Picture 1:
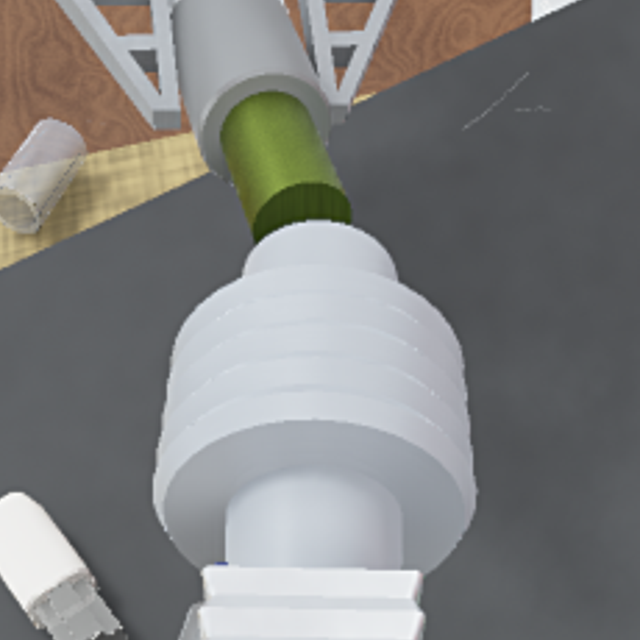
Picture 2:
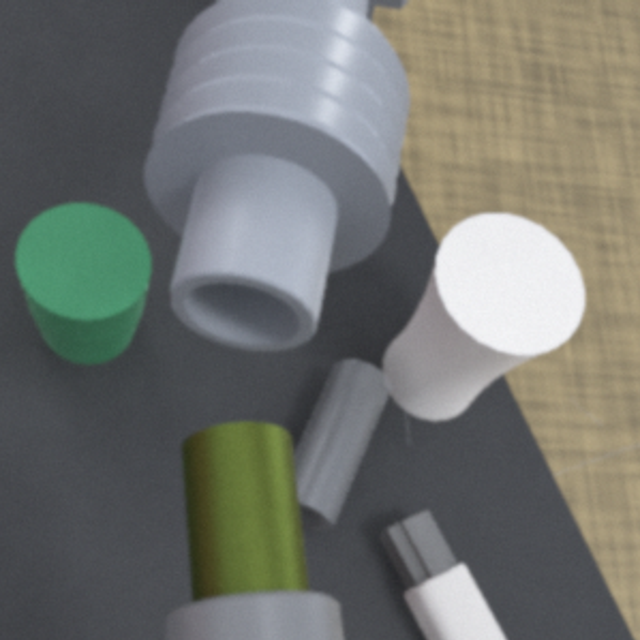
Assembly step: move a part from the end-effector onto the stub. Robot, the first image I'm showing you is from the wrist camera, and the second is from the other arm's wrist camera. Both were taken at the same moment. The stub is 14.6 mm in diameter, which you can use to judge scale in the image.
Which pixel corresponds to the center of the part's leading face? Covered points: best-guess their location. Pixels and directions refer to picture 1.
(320, 283)
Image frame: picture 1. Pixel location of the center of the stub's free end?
(302, 224)
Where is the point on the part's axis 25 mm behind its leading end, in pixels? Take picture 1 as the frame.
(316, 426)
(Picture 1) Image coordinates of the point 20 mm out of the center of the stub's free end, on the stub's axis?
(341, 322)
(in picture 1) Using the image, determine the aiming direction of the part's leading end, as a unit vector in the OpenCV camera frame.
[0.00, -0.77, 0.64]
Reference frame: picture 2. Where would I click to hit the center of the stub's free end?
(236, 444)
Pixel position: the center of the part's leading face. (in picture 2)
(242, 316)
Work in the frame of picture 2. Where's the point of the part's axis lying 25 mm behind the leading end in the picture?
(276, 160)
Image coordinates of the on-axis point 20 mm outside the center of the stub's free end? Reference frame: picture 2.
(224, 312)
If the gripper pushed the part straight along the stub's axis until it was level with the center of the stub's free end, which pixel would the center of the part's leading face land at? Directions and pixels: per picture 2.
(253, 430)
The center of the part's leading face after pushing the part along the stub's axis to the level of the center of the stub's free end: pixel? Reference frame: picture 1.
(288, 202)
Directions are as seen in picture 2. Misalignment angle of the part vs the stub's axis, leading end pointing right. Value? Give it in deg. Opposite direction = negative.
-16
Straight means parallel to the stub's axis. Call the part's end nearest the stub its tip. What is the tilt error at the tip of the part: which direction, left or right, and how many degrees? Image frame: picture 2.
Left, 16°
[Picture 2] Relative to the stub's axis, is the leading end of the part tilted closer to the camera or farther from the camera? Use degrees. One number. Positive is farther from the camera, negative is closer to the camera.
2
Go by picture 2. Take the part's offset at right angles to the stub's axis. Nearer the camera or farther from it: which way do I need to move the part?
Farther from it.
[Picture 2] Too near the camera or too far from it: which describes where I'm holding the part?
Too near the camera.
